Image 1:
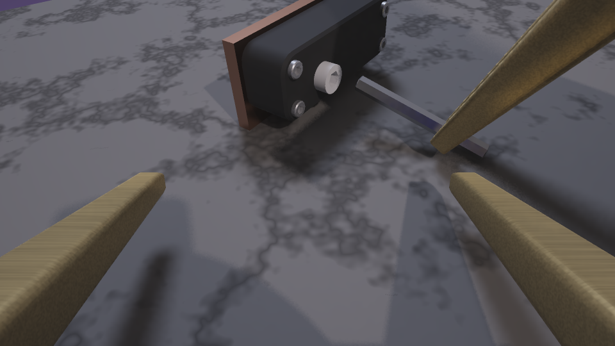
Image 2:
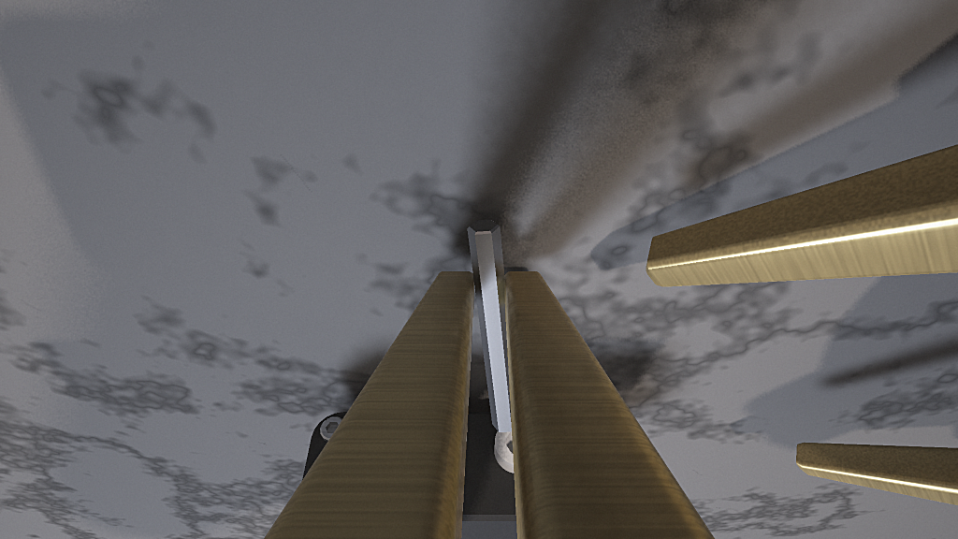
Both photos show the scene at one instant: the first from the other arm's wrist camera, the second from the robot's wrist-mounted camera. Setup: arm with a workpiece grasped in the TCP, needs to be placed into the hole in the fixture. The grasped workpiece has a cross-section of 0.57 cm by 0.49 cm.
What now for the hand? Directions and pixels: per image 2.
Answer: Swing the workpiece's tail end 7° right and 16° toward the camera, pivoting on its leading end. Shift the workpiece 3.1 mm right. Then guide it straight in.

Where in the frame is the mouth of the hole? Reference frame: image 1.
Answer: (333, 79)

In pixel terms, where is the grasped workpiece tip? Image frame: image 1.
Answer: (358, 82)

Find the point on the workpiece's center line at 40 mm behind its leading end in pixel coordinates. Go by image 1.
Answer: (460, 139)

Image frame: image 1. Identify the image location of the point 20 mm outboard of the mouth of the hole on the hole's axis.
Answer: (383, 95)

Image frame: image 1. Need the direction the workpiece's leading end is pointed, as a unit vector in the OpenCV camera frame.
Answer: [-0.83, -0.52, 0.19]

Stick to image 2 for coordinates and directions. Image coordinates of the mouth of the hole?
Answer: (518, 442)

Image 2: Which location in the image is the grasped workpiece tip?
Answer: (505, 424)

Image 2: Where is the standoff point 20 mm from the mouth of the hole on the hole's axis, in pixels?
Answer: (521, 400)

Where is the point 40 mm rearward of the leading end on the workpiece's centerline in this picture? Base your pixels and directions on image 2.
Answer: (488, 269)

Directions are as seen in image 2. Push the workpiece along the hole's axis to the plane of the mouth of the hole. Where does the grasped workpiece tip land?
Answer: (504, 440)

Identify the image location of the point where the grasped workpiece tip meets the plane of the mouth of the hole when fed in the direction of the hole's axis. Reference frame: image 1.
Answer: (338, 76)

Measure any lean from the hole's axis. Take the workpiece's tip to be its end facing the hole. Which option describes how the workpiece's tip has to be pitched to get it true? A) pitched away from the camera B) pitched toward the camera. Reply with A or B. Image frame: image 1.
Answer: A

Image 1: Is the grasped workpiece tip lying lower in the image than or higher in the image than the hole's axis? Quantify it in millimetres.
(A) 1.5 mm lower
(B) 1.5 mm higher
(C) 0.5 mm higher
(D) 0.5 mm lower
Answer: B

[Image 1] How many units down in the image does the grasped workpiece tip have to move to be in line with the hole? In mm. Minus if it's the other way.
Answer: 1.5
